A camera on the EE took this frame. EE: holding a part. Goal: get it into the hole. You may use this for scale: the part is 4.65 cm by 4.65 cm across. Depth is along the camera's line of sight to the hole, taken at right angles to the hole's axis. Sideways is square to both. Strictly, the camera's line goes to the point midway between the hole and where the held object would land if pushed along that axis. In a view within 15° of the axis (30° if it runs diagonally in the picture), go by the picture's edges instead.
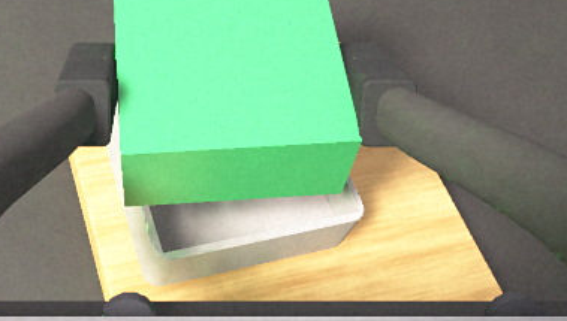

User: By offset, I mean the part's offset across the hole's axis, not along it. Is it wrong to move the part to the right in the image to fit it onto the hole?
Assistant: No
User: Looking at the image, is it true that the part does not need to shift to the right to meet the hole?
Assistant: No
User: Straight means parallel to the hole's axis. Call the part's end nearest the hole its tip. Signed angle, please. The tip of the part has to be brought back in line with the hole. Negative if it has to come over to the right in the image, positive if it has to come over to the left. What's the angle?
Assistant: 8°
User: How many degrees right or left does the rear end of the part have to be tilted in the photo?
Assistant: 8° right.
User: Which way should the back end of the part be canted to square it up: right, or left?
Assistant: It should be canted right.
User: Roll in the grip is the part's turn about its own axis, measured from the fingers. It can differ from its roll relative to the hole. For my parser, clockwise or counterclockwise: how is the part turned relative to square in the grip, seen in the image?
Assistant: counterclockwise
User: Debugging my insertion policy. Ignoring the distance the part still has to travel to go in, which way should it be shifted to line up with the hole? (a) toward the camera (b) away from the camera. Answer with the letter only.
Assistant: b
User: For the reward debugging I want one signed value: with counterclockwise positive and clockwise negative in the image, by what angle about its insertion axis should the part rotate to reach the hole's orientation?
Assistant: 13°
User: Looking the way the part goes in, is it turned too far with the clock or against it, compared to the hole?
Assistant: With it
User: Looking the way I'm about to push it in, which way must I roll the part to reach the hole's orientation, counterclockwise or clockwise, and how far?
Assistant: Counterclockwise, 13°.
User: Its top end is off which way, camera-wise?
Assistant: Toward the camera.
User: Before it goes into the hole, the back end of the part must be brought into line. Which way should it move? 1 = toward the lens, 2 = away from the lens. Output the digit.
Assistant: 2
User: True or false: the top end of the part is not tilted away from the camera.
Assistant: True
